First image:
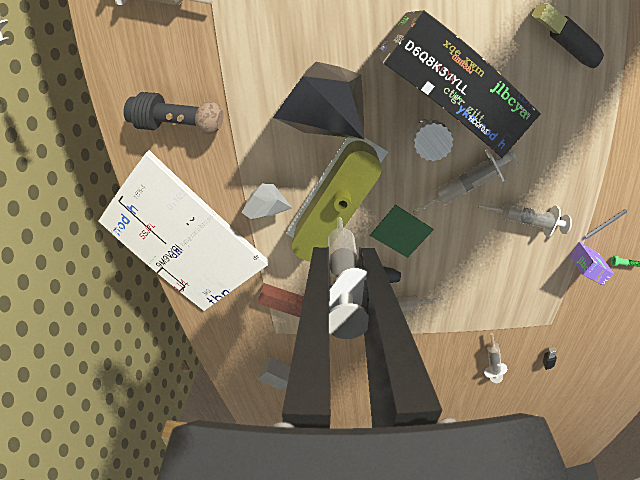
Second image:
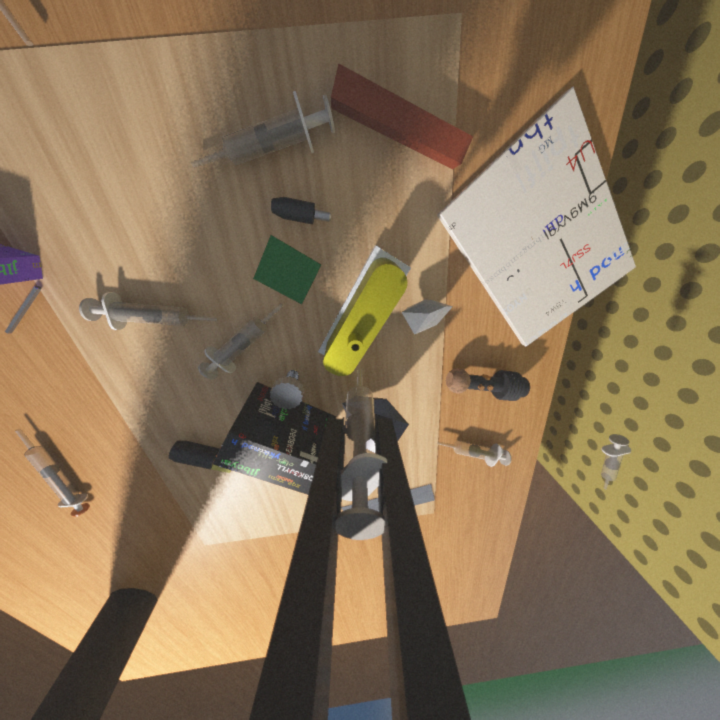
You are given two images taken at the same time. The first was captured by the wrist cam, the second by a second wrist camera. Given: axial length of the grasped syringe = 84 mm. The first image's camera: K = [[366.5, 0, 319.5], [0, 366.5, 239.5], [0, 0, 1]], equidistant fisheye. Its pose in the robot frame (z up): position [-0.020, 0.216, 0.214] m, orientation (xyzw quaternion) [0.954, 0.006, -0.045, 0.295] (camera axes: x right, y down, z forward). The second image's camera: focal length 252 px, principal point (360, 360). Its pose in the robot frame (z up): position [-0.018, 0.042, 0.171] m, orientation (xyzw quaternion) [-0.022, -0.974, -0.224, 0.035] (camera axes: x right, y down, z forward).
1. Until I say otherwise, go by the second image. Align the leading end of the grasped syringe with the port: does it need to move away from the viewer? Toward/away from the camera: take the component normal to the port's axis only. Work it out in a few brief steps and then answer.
The second image: tip at (359, 370), port at (355, 347)
The first image: tip at (339, 219), port at (342, 204)
Let g be the gap along the axis, d the offset away from the second image's camera, and s the offset to the right in the second image
s ≈ 2.1 mm
In the second image it looks 13.7 mm out along the axis: 0.46 g + 0.89 d - 0.01 s = 13.7
In the first image it looks 7.9 mm out along the axis: 0.41 g - 0.91 d - 0.03 s = 7.9
Solving: g = 25.0 mm, d = 2.5 mm
=> no
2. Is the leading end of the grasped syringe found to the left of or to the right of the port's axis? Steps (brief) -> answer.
Tip at (359, 370), port at (355, 347)
Gap along the axis ≈ 24.8 mm
Pushed straight in, it lands at (358, 350)
Its miss has a component of 3.1 px to the right
Scale that way ≈ 1.5 px/mm
Offset = 3.1 / 1.5 = 2.1 mm
=> right
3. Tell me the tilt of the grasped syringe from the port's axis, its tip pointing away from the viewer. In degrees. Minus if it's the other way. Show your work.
Tip at (359, 370)
50 mm back along its center line: (359, 437)
If it were straight, that would be at (364, 436)
The difference has a component of 1.1 px away from the viewer
At about 1.7 px/mm, that's 1.1 / 1.7 = 0.6 mm
Its tail end leans asin(0.6 / 50) = 1° that way, so its tip points toward the viewer
=> -1
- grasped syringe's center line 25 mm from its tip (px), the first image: (341, 241)
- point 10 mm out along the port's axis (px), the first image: (342, 211)
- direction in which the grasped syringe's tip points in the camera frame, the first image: [0.01, -0.48, 0.87]
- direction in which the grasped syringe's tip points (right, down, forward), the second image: [0.00, -0.52, 0.85]
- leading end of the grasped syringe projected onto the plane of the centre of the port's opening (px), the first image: (339, 201)
